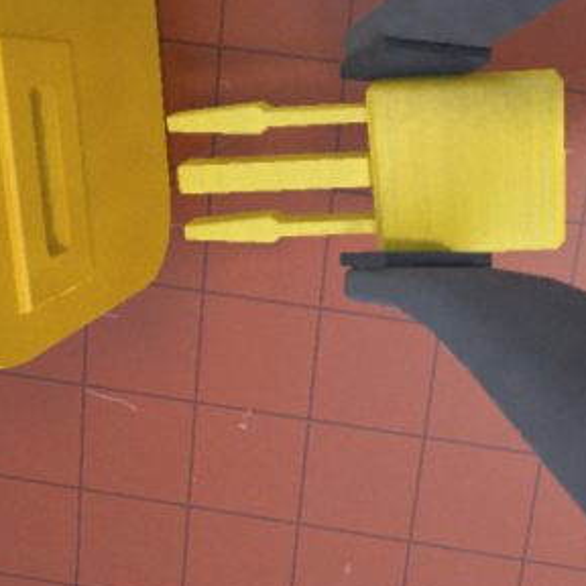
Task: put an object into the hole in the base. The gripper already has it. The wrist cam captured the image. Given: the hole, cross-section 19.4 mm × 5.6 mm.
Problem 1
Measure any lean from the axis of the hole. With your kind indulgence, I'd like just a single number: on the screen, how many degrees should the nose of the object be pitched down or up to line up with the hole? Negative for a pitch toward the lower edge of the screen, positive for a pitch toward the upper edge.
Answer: +2°
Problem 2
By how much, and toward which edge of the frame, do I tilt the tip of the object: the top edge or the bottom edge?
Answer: 2° toward the top edge
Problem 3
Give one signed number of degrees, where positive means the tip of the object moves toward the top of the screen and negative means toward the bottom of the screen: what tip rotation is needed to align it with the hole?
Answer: 2
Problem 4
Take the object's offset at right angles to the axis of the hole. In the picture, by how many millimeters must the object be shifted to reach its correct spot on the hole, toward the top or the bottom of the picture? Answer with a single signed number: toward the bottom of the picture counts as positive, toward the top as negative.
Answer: -0.6 mm
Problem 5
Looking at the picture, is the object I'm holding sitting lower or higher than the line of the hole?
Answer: lower
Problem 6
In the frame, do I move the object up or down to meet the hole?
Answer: up
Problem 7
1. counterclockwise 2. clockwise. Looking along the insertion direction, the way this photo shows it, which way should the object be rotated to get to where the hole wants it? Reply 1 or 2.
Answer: 2
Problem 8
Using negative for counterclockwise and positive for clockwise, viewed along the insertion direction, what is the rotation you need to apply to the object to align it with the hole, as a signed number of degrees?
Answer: +7°
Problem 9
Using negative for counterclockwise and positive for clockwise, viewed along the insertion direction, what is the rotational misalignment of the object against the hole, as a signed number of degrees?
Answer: -7°
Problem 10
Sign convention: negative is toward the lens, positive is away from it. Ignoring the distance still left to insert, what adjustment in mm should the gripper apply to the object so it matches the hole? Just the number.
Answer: -16.2
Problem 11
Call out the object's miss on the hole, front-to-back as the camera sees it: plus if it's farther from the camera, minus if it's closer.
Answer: +16.2 mm
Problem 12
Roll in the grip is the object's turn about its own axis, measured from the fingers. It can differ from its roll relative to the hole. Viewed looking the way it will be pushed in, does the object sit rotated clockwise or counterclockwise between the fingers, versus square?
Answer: counterclockwise
